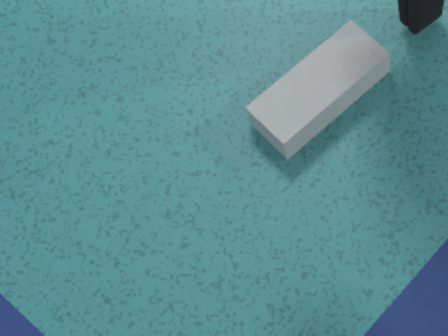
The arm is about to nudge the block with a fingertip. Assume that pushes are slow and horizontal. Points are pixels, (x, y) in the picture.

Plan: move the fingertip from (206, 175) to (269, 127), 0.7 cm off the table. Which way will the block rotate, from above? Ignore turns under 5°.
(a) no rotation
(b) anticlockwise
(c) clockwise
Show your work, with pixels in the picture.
In the picture, it goes mostly right.
The center of mass is at (319, 88).
The push's line passes through the center of mass.
Pushing right, through the center of mass, slides it with almost no turn.
Answer: a
